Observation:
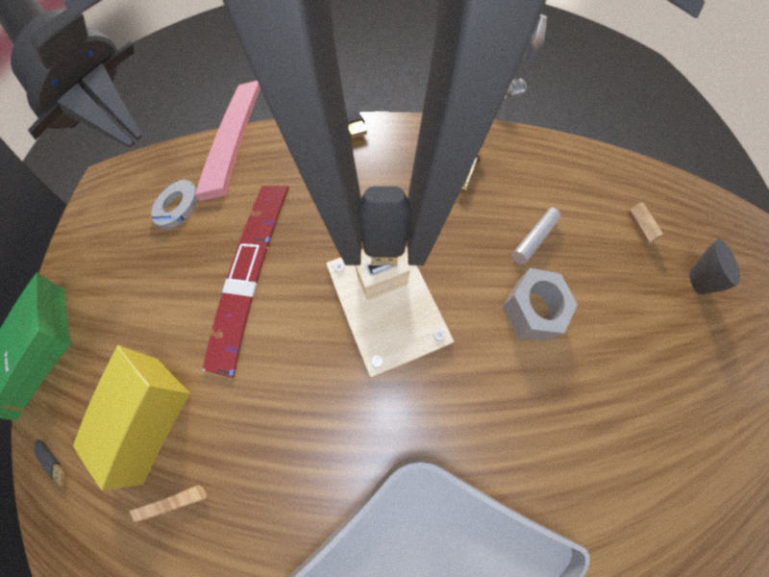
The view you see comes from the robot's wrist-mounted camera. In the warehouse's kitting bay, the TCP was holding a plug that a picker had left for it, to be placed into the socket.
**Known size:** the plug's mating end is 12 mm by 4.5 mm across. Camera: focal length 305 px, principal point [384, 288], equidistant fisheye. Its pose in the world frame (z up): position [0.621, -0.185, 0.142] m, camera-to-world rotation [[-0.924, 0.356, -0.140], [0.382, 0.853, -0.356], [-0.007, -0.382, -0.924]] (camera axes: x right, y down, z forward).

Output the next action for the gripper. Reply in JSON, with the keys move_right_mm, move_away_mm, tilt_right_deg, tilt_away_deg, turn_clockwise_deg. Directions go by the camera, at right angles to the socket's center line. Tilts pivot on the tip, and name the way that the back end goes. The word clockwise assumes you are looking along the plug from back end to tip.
{"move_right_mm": -1.3, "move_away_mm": -1.9, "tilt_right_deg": 0, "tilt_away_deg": -1, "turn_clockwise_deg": -22}
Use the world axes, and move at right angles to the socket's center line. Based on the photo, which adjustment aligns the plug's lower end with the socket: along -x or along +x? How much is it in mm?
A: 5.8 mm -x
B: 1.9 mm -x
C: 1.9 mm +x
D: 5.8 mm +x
C
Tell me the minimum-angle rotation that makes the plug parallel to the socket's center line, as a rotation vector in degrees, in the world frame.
[0, 1, 0]
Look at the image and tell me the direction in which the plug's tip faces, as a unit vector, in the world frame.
[0.01, 0.01, -1.00]
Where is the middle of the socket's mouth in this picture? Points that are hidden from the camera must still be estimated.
[381, 265]
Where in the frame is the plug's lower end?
[384, 261]
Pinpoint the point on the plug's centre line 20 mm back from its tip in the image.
[384, 237]
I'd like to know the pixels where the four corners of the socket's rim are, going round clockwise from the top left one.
[367, 265], [392, 256], [396, 265], [371, 274]
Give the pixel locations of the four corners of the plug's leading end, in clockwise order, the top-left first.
[371, 257], [397, 257], [397, 265], [371, 265]
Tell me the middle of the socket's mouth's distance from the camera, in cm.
13.9 cm
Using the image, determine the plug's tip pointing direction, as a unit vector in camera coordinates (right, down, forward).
[0.00, 0.39, 0.92]
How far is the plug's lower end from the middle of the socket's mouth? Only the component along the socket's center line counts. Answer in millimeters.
0.2 mm
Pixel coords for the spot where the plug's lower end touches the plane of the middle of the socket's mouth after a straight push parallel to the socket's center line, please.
[384, 261]
